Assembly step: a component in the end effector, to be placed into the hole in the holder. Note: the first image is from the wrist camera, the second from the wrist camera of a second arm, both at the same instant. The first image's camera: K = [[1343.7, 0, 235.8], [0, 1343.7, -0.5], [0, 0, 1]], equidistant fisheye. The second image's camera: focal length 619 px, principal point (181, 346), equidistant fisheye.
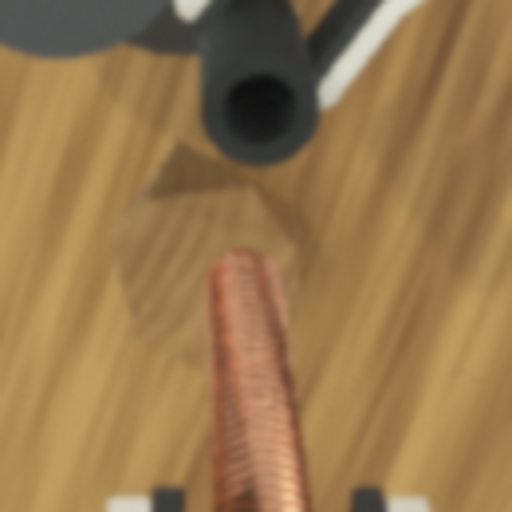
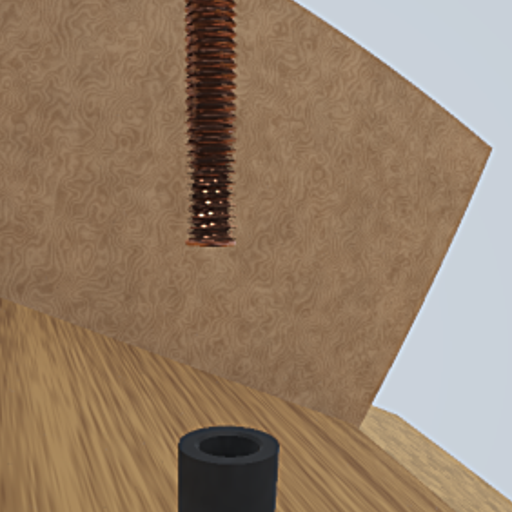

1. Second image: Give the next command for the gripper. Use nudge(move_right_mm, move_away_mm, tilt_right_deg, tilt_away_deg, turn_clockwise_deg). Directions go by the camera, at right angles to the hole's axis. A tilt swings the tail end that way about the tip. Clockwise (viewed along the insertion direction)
nudge(3.2, -8.5, 0, 0, 0)
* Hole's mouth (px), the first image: (260, 110)
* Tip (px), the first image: (243, 280)
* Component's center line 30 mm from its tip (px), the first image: (256, 442)
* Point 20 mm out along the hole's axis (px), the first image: (269, 175)
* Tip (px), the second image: (210, 245)
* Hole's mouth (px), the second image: (228, 443)
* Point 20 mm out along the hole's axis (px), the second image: (231, 308)
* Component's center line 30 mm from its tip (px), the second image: (210, 47)
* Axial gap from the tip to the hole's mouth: 28 mm
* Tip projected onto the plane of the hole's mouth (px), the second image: (208, 423)
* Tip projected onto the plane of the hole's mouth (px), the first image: (235, 175)
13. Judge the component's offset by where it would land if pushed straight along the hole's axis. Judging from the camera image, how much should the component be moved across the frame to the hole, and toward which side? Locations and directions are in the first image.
4 mm toward the right
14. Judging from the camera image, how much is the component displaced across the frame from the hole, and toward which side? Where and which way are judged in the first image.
4 mm toward the left
